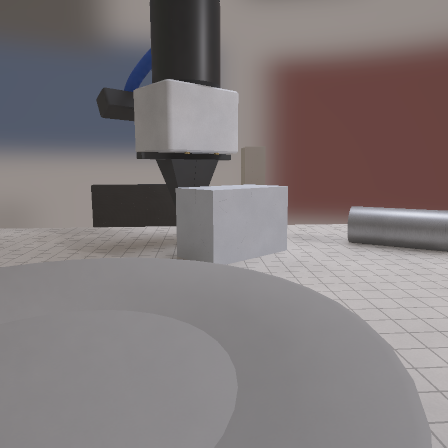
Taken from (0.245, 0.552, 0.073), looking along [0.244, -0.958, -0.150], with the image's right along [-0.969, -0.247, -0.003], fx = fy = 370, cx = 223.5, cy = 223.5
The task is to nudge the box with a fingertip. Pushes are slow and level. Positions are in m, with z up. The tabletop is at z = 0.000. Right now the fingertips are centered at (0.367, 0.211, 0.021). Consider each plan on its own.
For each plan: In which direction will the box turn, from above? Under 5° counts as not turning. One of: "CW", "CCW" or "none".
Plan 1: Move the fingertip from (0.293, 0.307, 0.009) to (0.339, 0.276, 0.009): CW
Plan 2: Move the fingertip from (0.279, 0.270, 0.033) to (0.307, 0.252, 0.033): none
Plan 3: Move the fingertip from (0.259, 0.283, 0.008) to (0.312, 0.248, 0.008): none
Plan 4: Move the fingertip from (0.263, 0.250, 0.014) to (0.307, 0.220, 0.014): CCW
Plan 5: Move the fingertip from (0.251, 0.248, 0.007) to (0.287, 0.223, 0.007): CCW
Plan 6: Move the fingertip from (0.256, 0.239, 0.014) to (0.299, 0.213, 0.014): CCW
